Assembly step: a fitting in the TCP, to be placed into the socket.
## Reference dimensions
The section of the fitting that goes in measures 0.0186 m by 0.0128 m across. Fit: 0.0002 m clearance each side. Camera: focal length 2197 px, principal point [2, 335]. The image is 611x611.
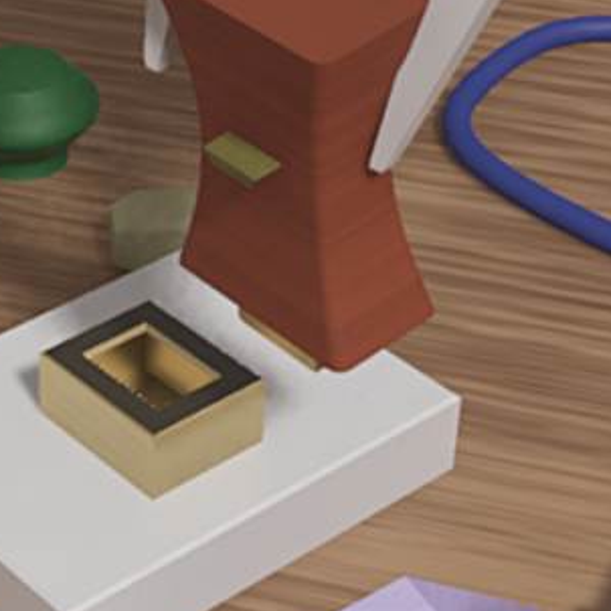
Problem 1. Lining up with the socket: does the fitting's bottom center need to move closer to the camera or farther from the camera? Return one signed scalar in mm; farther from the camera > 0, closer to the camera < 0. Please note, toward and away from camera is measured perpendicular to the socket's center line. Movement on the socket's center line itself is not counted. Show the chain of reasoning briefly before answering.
Bottom at [306, 329], socket at [151, 364]
Gap along the axis ≈ 24.2 mm
Pushed straight in, it lands at [298, 444]
Its miss has a component of 72.9 px closer to the camera
Scale that way ≈ 3.56 px/mm
Offset = 72.9 / 3.56 = 20.5 mm
Answer: +20.5
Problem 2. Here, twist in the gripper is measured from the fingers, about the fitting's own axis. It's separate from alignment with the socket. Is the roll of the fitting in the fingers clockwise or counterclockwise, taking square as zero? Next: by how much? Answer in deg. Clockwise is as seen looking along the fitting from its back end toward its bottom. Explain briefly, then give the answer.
Across its bottom, its midline runs from [278, 347] to [334, 311]
Square in the fingers, that would run from [286, 351] to [325, 307]
So it's rolled about 17° clockwise
Answer: clockwise, 17°
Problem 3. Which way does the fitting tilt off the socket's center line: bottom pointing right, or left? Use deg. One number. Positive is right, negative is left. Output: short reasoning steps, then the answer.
Bottom at [306, 329]
50 mm back along its center line: [289, 78]
If it were straight, that would be at [324, 59]
The difference has a component of 34.8 px left
At about 6.79 px/mm, that's 34.8 / 6.79 = 5.1 mm
Its back end leans asin(5.1 / 50) = 6° that way, so its bottom points right
Answer: +6
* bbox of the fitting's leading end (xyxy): [242, 286, 371, 373]
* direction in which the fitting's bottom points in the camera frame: [0.14, 0.74, 0.66]
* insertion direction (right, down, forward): [0.03, 0.80, 0.59]
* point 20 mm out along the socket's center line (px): [152, 272]
